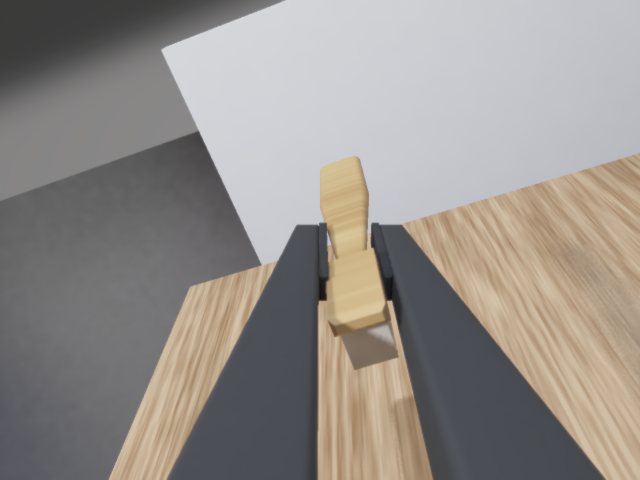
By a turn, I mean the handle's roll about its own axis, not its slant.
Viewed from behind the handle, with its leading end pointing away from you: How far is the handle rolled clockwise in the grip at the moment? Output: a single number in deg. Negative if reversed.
-20

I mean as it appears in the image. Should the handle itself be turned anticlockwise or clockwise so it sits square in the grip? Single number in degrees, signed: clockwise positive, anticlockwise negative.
+20
